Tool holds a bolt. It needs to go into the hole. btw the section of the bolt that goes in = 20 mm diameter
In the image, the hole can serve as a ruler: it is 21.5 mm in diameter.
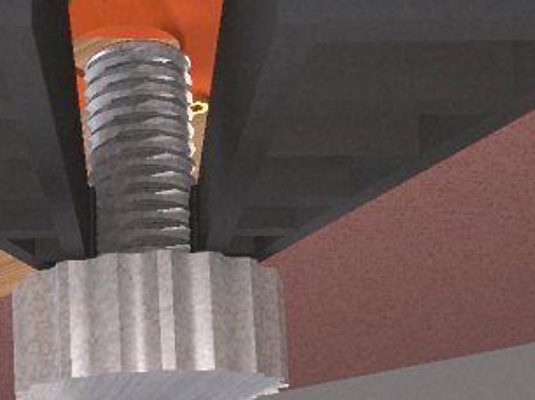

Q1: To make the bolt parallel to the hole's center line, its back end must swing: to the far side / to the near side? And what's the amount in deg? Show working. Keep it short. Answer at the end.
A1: If it were straight, the bolt would be seen about 62° from end-on
It's seen about 63° from end-on
Its back end leans 63 - 62 = 1° to the far side, so its tip points to the near side
So: 1° to the near side
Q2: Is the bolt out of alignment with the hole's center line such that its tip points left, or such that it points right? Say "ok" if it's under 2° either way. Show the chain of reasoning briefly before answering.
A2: Tip at (136, 64)
50 mm back along its center line: (148, 330)
If it were straight, that would be at (154, 329)
The difference has a component of 5.6 px left
At about 5.65 px/mm, that's 5.6 / 5.65 = 1.0 mm
Its back end leans asin(1.0 / 50) = 1° that way, so its tip points right
So: ok
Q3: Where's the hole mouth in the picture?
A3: (123, 56)
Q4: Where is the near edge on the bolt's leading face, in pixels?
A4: (135, 39)
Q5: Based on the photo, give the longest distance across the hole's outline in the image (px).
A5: 117
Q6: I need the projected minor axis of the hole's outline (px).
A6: 59
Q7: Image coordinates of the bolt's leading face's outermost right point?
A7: (185, 61)
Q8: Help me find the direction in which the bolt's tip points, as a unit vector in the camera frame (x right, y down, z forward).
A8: [-0.04, -0.99, 0.13]
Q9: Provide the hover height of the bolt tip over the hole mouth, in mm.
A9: 1.5
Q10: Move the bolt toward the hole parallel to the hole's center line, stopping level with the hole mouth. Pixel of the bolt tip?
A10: (136, 56)
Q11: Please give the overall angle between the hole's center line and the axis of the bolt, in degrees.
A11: 2
